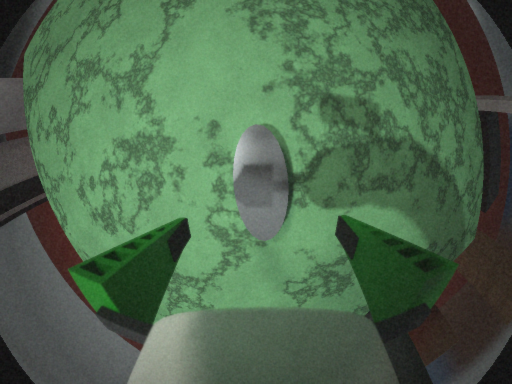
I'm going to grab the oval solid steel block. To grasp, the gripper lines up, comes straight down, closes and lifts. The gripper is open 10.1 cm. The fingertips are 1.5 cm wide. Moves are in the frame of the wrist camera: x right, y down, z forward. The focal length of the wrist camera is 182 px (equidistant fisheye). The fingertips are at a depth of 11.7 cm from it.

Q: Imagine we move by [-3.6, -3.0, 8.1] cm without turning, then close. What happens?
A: A finger hits the oval solid steel block on the way in.

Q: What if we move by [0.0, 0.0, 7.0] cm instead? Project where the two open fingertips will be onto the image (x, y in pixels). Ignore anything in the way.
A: [212, 215] and [308, 213]

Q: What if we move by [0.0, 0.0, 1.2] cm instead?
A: [194, 224] and [329, 222]

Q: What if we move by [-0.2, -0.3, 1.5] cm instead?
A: [194, 220] and [326, 218]
